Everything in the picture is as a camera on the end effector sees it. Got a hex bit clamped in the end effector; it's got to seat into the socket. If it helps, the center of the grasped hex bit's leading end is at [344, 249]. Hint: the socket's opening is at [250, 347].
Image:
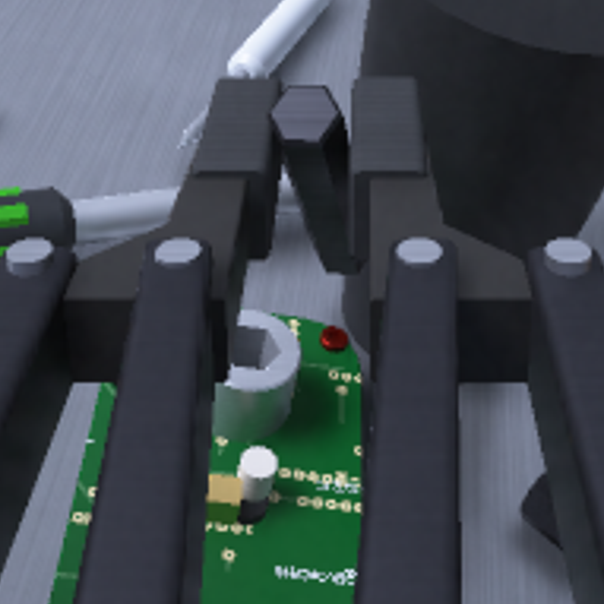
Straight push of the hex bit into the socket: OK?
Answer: Not yet. Swing the hex bit's rear end 12° right and 31° farther from the camera, pivoting on its leading end. Shift the hex bit 11.3 mm left and 3.5 mm farther from the camera. Then push it straight in.
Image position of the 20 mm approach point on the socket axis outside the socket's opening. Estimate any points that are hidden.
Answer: [269, 259]
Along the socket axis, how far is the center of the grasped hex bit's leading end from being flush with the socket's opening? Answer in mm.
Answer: 29.0 mm
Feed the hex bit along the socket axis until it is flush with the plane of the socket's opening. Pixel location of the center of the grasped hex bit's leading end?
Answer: [311, 378]
